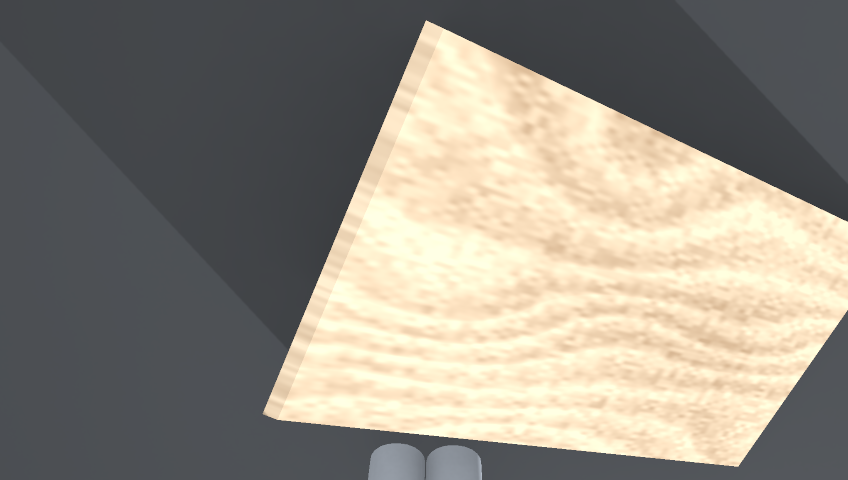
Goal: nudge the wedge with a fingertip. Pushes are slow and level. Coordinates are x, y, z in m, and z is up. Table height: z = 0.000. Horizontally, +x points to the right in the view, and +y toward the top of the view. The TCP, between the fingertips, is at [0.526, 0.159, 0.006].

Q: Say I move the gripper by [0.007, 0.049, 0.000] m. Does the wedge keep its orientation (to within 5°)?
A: No.

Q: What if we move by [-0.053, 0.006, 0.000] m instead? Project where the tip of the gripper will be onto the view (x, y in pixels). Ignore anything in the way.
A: [155, 429]
